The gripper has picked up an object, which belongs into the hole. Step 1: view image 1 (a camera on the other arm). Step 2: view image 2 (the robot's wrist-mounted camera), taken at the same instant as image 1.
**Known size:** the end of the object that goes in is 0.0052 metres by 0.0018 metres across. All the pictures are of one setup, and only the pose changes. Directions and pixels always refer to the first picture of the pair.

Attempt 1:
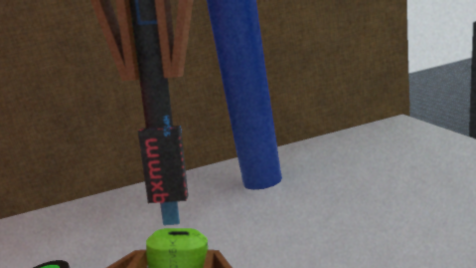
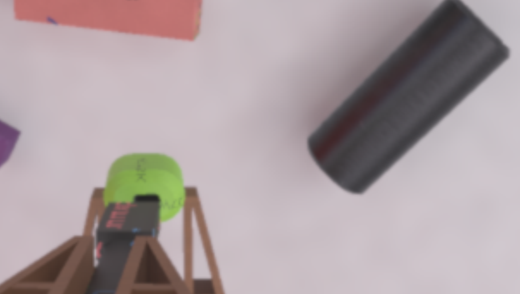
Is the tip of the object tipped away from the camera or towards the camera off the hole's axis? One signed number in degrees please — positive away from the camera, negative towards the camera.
-4
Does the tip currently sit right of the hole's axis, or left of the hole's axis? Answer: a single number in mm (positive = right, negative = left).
-1.9
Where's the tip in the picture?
(171, 224)

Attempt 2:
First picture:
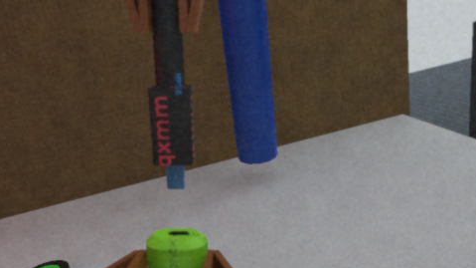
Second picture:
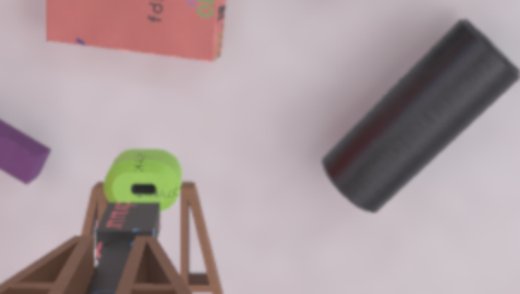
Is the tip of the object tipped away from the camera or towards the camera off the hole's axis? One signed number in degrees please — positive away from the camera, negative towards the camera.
0
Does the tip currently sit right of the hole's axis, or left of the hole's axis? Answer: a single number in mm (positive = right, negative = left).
0.0
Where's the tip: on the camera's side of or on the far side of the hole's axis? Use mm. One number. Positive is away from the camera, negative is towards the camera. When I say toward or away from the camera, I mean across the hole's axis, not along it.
0.0
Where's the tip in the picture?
(176, 188)

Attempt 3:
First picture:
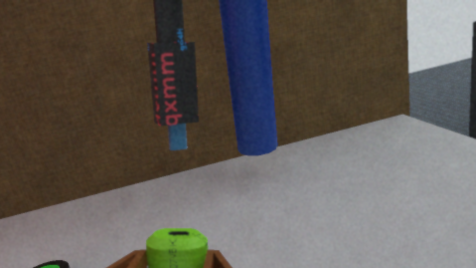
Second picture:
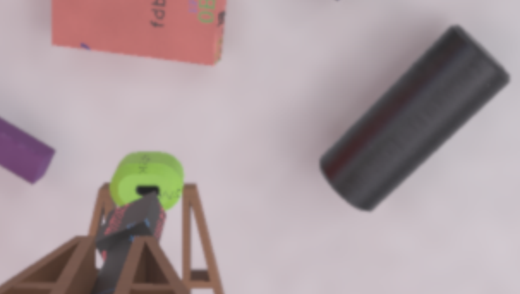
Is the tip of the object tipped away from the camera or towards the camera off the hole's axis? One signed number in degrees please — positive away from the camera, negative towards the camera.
1
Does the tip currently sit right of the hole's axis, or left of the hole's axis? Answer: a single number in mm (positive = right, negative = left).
1.3
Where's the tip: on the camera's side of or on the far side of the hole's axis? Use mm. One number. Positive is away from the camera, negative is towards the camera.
3.6
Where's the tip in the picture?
(178, 149)

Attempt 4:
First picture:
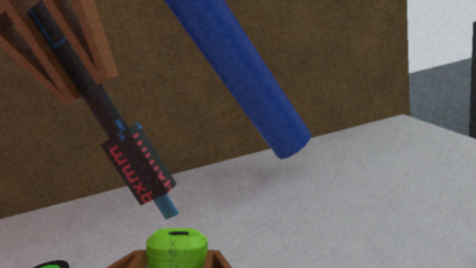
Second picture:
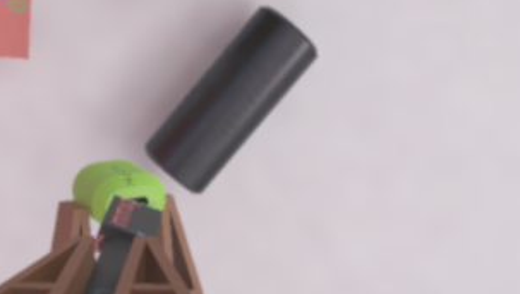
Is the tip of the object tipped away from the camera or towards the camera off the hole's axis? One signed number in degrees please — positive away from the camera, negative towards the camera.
-6
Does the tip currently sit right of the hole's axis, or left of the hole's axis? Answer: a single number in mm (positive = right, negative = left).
-1.6
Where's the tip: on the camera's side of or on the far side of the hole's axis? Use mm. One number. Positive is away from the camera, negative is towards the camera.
1.5
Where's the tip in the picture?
(172, 216)

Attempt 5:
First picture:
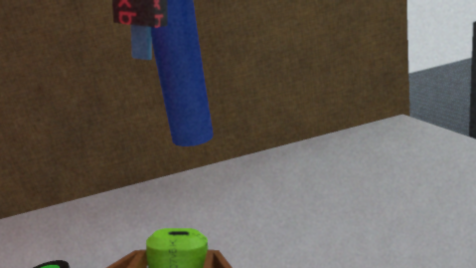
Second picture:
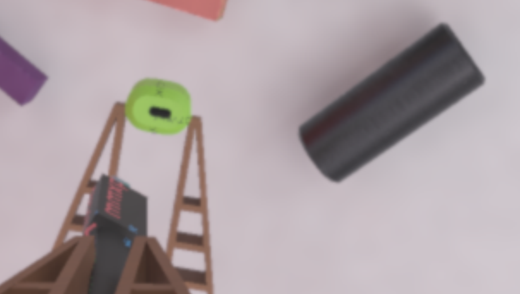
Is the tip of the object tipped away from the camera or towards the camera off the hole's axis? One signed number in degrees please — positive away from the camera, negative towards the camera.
6
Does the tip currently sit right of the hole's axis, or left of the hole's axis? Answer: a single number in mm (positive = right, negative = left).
-6.7
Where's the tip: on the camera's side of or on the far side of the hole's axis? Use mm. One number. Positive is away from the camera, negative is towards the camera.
-6.3
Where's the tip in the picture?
(141, 58)
